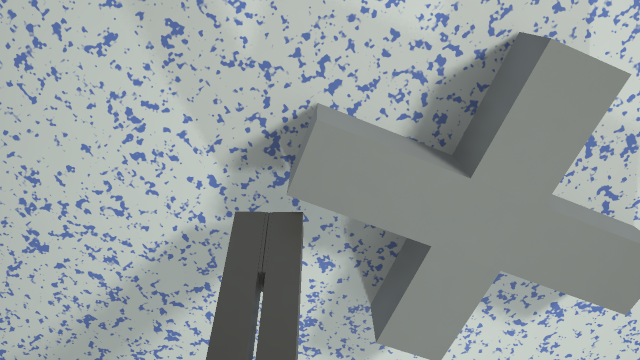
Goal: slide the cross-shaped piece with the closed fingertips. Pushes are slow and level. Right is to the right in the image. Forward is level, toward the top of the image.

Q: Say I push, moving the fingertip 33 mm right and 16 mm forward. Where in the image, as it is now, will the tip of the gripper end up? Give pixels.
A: [372, 178]

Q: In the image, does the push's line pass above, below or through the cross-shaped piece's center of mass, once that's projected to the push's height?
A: Above it

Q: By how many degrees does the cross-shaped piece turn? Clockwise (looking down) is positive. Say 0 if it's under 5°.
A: 18

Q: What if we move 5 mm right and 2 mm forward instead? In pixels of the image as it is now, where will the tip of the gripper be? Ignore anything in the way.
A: [286, 216]

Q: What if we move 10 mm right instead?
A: [299, 222]
